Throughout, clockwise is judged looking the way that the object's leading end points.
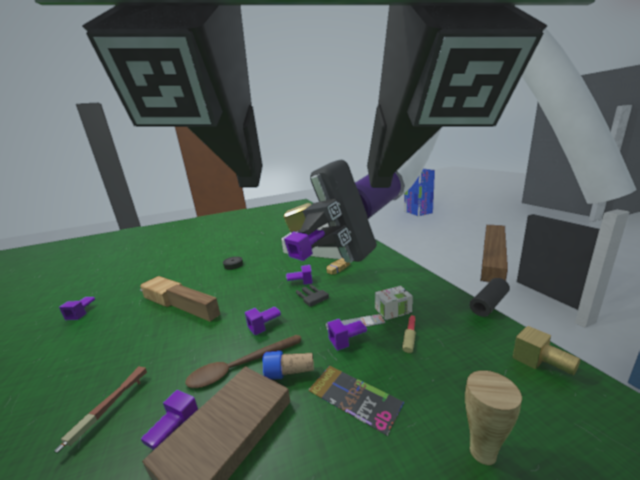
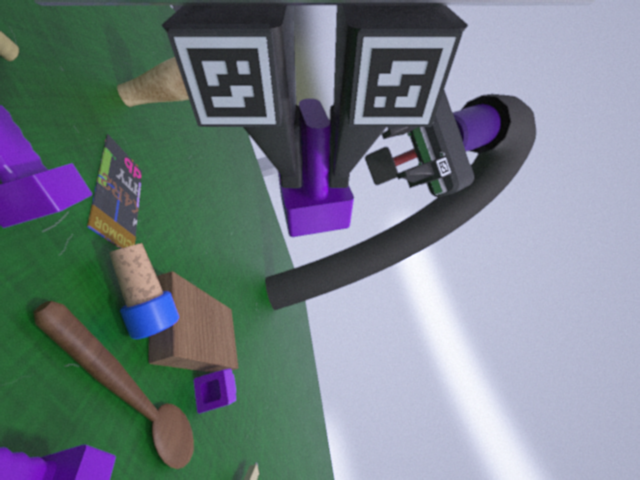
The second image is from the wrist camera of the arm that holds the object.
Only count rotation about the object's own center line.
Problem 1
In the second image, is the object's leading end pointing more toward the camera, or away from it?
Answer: away
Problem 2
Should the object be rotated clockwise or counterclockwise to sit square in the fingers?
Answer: clockwise
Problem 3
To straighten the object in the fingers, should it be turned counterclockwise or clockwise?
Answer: clockwise
